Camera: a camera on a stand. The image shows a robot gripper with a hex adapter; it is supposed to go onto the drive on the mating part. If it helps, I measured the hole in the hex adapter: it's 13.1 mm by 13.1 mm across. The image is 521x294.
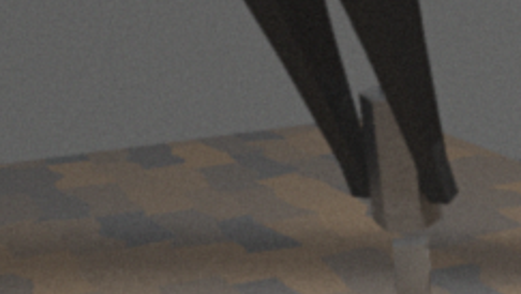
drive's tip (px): (409, 241)
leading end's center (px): (408, 220)
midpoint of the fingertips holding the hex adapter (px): (404, 194)
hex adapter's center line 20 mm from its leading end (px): (403, 169)
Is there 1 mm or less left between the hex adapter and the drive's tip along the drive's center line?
no
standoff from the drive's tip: 6.2 mm
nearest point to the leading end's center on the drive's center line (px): (408, 224)
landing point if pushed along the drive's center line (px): (409, 236)
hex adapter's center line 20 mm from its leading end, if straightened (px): (403, 166)
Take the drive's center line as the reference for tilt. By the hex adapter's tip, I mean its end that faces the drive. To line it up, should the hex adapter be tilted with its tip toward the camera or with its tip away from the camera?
Tilt it 8° with its tip toward the camera.
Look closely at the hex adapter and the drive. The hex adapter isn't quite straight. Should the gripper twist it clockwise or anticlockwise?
anticlockwise
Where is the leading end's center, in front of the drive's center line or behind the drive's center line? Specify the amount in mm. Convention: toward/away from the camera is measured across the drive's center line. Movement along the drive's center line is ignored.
Hard to tell from this view: somewhere between 3.0 mm in front and 10.0 mm behind. A closer look or another angle would help.
